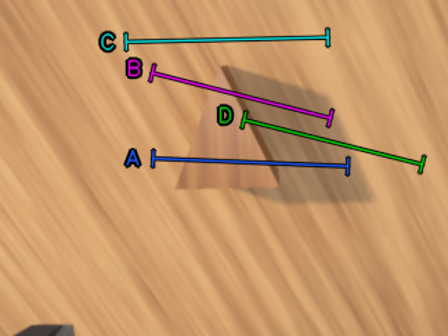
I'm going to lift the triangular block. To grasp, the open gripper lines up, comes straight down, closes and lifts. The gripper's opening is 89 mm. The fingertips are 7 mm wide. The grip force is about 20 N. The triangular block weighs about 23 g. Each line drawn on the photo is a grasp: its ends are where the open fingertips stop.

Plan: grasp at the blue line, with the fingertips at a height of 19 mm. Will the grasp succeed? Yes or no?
Yes
